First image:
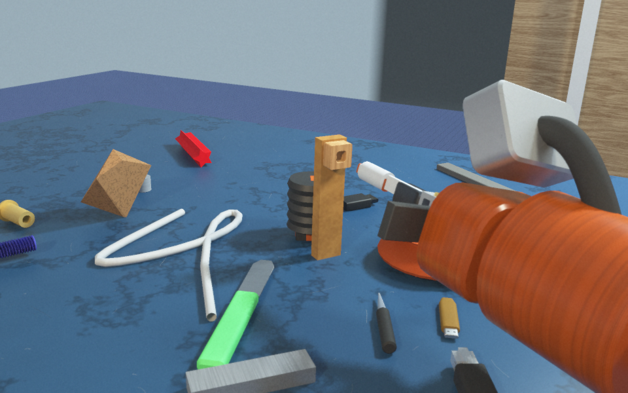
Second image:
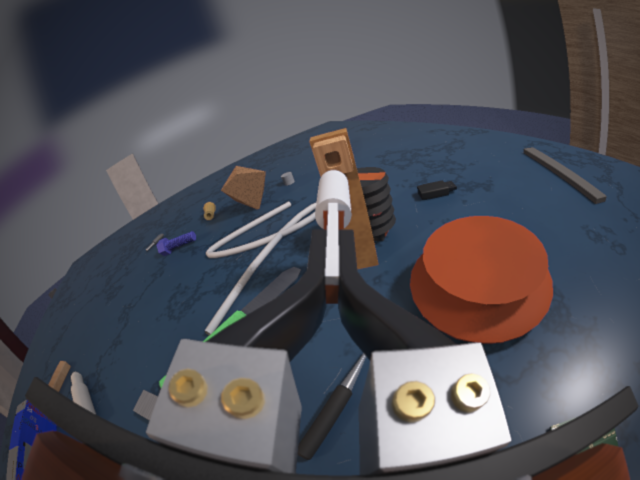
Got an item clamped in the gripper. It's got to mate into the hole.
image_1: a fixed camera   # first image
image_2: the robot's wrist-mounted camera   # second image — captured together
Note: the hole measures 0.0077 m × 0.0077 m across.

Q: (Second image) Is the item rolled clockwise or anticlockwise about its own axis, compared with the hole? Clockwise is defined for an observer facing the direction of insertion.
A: Clockwise
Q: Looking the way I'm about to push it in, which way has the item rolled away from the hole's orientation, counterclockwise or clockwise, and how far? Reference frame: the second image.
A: Clockwise, 15°.
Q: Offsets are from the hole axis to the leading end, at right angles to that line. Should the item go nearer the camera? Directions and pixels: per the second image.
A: Yes
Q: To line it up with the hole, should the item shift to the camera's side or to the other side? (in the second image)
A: the camera's side
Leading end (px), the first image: (360, 168)
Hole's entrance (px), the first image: (341, 156)
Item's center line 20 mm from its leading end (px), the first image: (378, 177)
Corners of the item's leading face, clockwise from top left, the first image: (358, 162), (366, 164), (363, 173), (355, 172)
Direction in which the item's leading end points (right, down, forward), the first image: [-0.49, -0.32, 0.81]
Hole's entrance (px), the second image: (333, 159)
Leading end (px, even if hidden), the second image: (333, 179)
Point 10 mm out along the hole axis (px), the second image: (332, 165)
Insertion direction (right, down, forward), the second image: [0.04, -0.56, 0.83]
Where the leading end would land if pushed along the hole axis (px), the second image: (333, 162)
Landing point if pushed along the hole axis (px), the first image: (341, 158)
